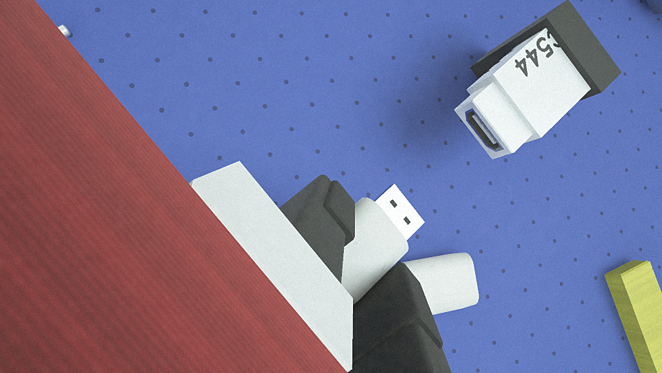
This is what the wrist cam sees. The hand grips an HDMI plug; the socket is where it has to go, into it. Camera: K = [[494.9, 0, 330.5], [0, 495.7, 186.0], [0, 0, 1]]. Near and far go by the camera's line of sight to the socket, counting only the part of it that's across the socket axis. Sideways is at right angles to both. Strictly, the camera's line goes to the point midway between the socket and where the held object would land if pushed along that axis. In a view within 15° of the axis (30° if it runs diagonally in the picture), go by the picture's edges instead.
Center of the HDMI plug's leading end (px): (406, 203)
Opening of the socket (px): (482, 131)
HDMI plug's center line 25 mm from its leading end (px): (345, 261)
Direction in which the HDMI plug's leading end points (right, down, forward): [0.71, -0.61, 0.36]
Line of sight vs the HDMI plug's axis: 63.8°
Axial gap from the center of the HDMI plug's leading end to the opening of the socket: 36.4 mm
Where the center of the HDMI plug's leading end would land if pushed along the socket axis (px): (487, 129)
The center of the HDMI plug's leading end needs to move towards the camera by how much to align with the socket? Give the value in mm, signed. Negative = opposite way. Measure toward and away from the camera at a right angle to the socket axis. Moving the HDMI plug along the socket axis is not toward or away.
-2.6
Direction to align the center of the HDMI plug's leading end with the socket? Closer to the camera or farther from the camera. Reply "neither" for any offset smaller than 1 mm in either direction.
Farther
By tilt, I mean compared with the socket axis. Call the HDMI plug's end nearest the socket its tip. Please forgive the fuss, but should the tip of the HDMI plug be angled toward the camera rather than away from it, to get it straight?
Yes
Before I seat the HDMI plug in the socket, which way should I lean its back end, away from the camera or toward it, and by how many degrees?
Away from the camera, by 4.0 degrees.
